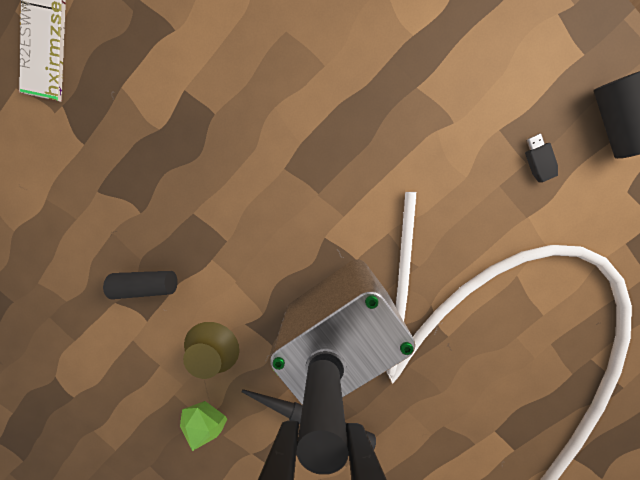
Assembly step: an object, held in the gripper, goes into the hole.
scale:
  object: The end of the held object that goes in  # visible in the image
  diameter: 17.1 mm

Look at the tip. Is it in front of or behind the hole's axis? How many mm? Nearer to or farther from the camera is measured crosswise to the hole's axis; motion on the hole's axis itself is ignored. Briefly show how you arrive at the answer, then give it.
Tip at (323, 374), hole at (325, 369)
Gap along the axis ≈ 1.8 mm
Pushed straight in, it lands at (323, 372)
Its miss has a component of 2.5 px away from the viewer
Scale that way ≈ 1.81 px/mm
Offset = 2.5 / 1.81 = 1.4 mm
Answer: Behind, 1.4 mm
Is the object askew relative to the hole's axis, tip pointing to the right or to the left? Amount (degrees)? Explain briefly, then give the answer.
Tip at (323, 374)
30 mm back along its center line: (322, 424)
If it were straight, that would be at (322, 424)
The difference has a component of 0.0 px to the right
At about 2.57 px/mm, that's 0.0 / 2.57 = 0.0 mm
Its tail end leans asin(0.0 / 30) = 0° that way
Answer: 0 degrees
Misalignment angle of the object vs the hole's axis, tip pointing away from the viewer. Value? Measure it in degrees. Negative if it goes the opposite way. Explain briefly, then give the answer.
Tip at (323, 374)
30 mm back along its center line: (322, 424)
If it were straight, that would be at (322, 424)
The difference has a component of 0.1 px toward the viewer
At about 2.22 px/mm, that's 0.1 / 2.22 = 0.0 mm
Its tail end leans asin(0.0 / 30) = 0° that way
Answer: 0
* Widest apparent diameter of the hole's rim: 36 px
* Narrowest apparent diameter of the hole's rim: 32 px
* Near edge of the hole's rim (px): (326, 353)
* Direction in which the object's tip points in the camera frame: [0.06, -0.18, 0.98]
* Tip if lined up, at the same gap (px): (325, 372)
